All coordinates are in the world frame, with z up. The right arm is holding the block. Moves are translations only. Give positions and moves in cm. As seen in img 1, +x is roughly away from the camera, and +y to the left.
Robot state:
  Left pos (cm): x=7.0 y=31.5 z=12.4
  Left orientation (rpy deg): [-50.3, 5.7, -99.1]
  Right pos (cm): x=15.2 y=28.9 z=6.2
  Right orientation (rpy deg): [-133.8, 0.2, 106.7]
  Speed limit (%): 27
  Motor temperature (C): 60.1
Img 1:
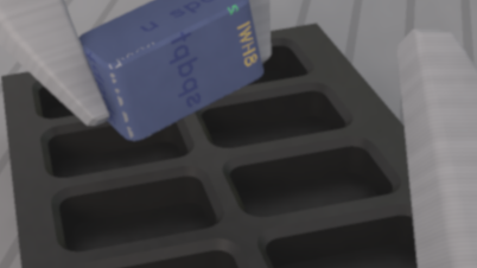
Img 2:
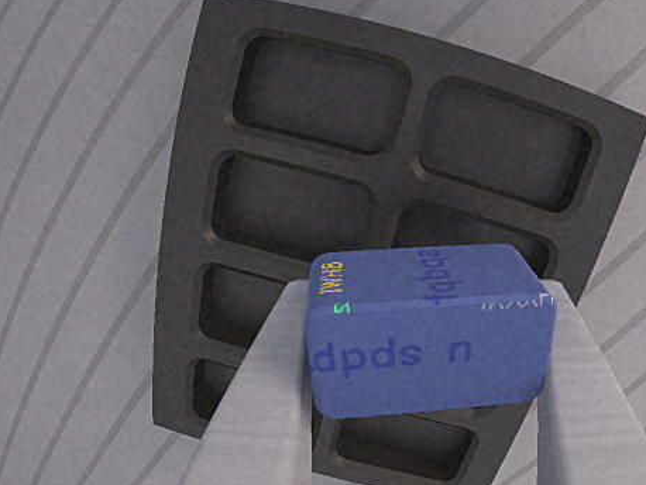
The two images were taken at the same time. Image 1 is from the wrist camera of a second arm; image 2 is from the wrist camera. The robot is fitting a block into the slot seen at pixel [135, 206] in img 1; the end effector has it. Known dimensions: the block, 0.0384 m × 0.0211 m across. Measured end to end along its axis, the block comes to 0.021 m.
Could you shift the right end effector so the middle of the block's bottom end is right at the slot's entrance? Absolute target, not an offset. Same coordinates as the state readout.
x=15.4 y=30.3 z=2.7
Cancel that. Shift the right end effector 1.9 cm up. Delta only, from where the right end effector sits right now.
x=0.0 y=0.0 z=1.9
